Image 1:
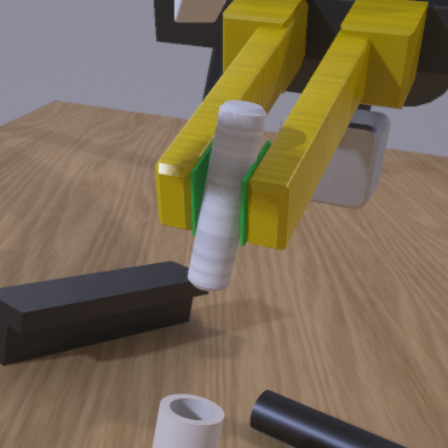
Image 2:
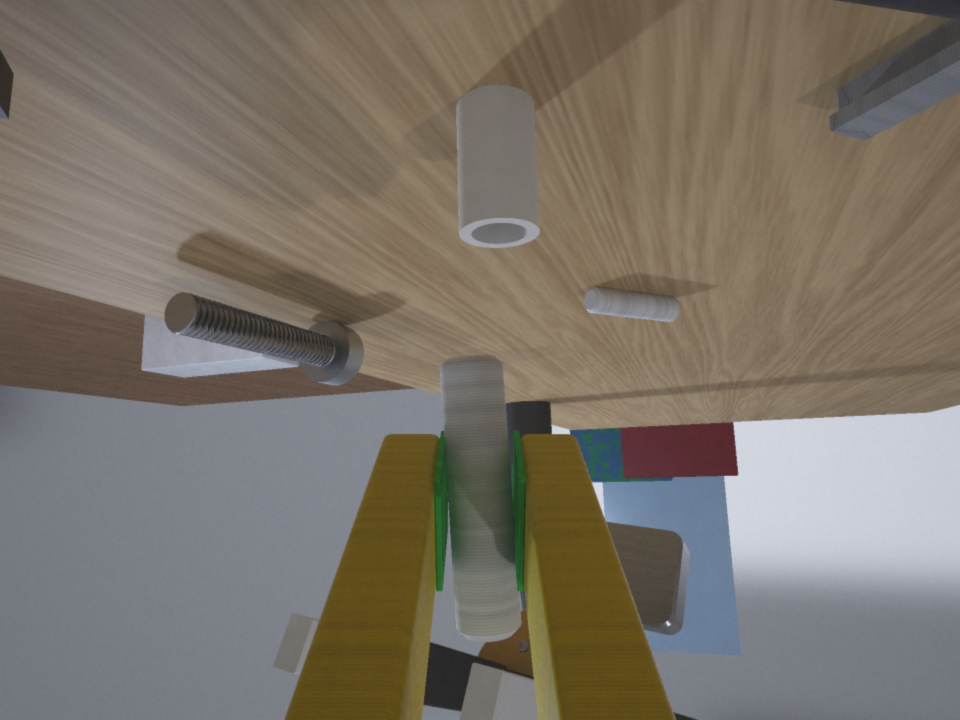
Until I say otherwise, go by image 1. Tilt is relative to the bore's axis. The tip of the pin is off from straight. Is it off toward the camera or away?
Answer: away
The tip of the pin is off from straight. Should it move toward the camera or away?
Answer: toward
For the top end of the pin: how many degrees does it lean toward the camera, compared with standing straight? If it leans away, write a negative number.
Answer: +6°
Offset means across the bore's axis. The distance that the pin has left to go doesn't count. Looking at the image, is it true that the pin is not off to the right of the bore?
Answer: Yes
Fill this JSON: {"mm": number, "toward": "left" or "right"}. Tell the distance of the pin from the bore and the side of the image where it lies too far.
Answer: {"mm": 2.0, "toward": "left"}
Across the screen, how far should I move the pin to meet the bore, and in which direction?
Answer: 2.0 mm to the right
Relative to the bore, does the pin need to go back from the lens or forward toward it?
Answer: Forward toward the lens, 15.7 mm.
